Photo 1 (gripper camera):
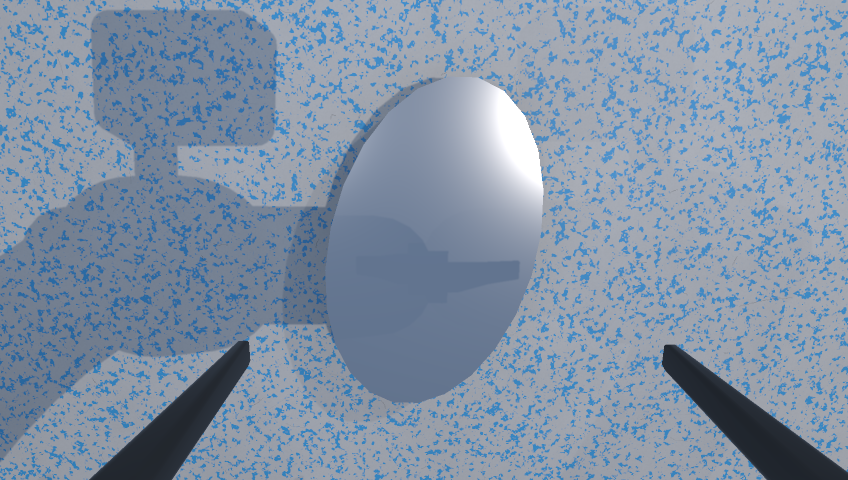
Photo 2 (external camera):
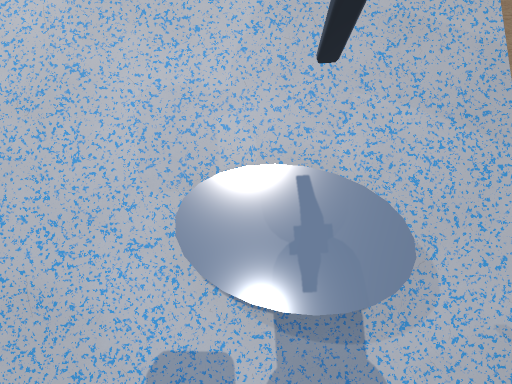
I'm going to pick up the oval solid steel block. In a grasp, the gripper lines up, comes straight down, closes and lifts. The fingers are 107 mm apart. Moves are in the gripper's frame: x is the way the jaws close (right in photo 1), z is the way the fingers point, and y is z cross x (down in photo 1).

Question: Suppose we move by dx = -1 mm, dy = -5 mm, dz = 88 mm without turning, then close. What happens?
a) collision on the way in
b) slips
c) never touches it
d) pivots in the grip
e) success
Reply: e

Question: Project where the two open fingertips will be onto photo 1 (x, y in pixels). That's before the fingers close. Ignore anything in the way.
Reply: (310, 246) and (569, 249)

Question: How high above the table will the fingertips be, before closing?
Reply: 11 mm
